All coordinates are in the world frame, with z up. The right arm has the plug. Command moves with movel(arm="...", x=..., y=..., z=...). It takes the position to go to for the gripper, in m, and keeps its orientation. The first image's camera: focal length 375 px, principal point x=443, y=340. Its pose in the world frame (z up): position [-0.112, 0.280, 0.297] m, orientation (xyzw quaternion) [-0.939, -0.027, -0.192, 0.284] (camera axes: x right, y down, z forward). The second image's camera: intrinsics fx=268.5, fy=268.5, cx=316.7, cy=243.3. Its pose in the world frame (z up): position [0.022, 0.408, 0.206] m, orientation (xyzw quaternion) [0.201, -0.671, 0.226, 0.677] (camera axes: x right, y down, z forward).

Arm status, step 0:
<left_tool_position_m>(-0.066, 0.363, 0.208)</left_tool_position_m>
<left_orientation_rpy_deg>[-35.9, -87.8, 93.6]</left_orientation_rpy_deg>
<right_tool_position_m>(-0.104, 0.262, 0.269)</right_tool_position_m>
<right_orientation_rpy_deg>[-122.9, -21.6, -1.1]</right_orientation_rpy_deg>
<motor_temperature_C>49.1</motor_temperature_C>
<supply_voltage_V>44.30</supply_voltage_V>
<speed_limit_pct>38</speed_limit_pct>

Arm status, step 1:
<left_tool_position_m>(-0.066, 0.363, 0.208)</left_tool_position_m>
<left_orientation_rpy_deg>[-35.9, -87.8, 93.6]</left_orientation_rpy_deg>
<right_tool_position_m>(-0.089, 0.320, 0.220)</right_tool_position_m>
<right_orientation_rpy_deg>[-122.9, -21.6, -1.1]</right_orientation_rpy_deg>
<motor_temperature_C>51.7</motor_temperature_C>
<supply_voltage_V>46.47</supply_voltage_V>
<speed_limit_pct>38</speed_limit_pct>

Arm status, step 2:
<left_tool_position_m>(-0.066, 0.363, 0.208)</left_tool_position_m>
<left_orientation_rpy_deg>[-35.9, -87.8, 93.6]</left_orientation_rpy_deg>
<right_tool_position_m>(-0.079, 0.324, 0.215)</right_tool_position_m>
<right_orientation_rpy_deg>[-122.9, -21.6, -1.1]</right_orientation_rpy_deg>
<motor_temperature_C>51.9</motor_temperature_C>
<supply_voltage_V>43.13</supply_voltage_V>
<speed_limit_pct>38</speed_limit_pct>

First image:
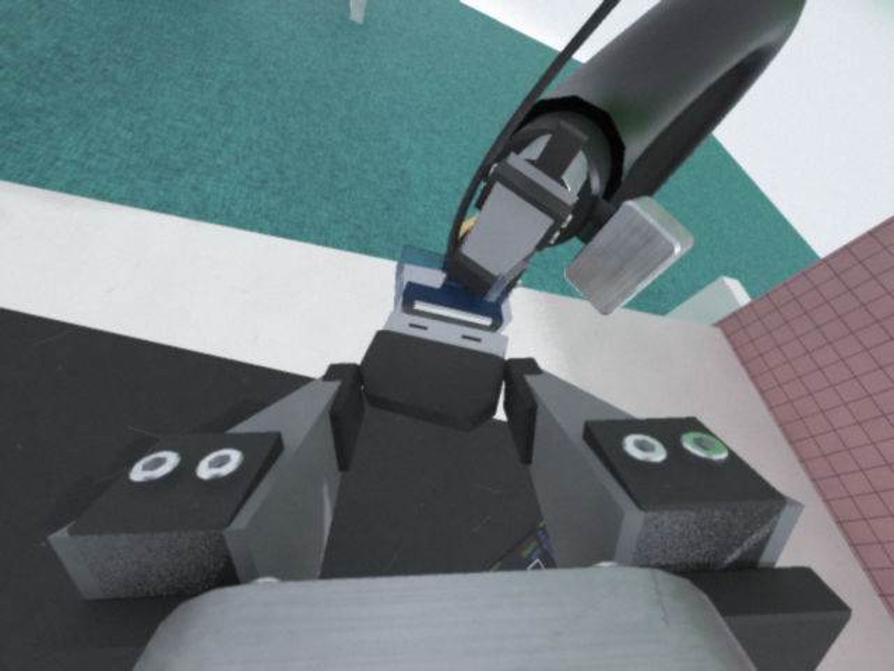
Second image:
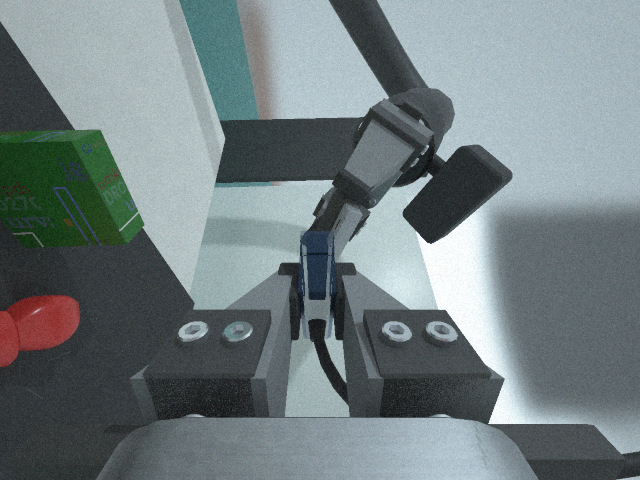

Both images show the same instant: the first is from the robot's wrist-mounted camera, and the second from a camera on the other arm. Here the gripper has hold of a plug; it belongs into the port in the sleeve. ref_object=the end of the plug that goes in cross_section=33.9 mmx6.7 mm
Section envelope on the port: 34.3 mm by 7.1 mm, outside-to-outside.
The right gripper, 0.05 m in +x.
movel(arm="right", x=-0.029, y=0.324, z=0.215)

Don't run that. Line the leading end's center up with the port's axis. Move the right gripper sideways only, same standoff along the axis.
movel(arm="right", x=-0.072, y=0.323, z=0.205)
